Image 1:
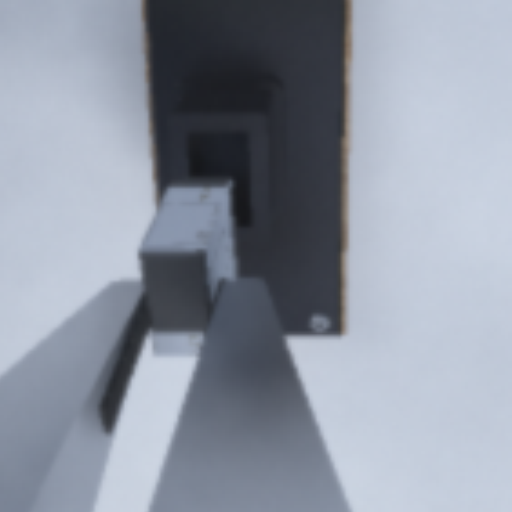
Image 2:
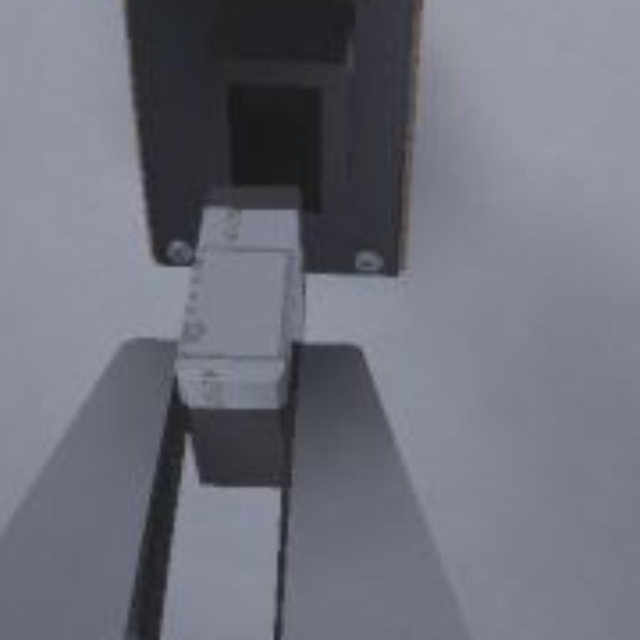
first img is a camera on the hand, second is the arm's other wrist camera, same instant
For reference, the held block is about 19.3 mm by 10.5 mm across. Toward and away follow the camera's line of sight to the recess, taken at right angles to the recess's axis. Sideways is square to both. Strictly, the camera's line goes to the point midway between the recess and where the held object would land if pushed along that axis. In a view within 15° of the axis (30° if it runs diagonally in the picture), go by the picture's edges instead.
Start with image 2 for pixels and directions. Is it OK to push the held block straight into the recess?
Yes. It's lined up and straight, so guide it straight in.
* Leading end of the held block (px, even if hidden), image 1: (206, 225)
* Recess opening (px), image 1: (219, 180)
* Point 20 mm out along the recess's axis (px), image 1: (205, 221)
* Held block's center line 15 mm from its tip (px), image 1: (193, 263)
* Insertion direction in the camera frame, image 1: [-0.03, -0.48, 0.88]
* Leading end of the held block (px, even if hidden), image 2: (260, 244)
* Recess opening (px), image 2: (275, 150)
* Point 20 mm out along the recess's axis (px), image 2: (261, 248)
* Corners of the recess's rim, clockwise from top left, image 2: (226, 82), (322, 87), (321, 212), (233, 208)
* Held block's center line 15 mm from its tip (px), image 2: (249, 334)
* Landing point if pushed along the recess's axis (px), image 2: (275, 146)
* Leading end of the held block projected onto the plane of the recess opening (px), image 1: (220, 183)
